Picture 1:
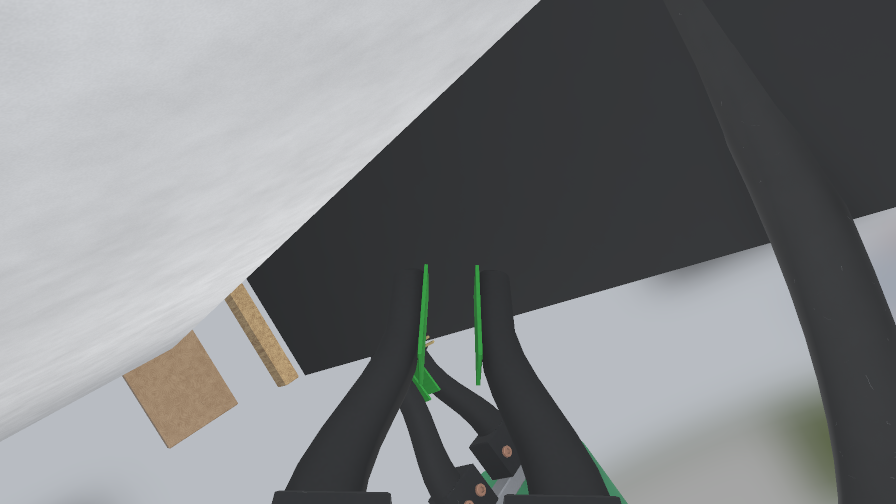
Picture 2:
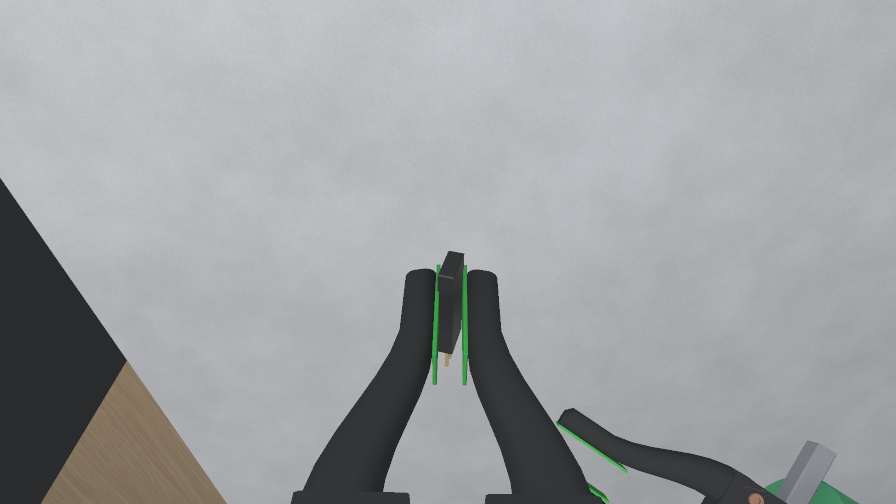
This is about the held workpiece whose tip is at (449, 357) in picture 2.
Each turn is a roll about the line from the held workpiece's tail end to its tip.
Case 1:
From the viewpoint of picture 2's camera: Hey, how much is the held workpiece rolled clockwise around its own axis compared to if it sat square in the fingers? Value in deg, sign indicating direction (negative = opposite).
+14
